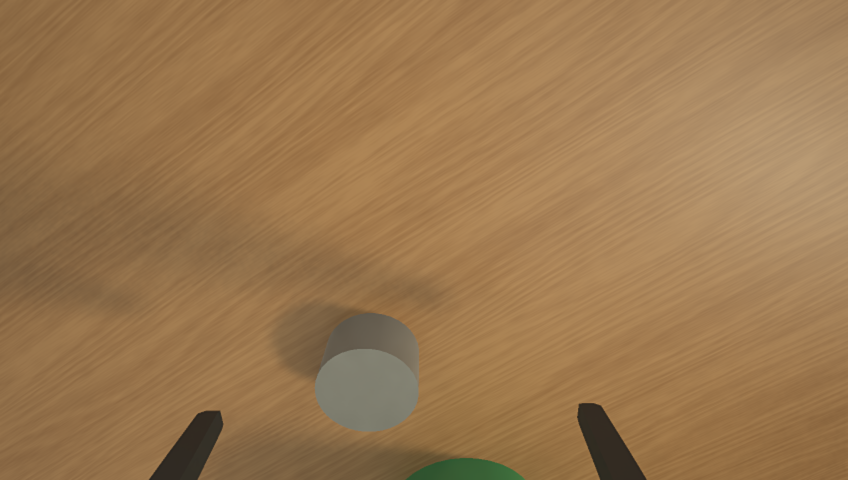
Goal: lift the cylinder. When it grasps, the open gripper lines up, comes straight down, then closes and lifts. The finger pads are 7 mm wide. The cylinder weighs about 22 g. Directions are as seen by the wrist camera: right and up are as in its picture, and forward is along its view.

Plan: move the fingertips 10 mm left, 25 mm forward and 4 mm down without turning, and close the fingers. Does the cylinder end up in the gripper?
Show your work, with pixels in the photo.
Open fingertips: [222, 402] and [526, 396]
Their height above the table: 27 mm
Way in: clear.
Between the pads: nothing. They close 3 mm short of it.
Answer: No.

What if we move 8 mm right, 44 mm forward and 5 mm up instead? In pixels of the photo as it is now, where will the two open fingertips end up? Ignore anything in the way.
[288, 364] and [562, 358]
